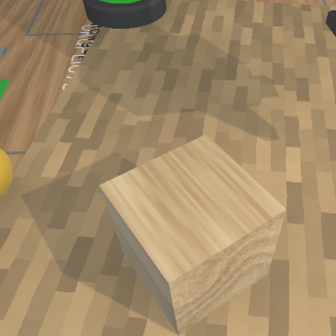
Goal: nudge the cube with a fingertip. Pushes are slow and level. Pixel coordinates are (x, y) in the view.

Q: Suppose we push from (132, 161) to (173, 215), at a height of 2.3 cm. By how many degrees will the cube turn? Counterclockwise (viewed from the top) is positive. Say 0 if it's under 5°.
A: 0
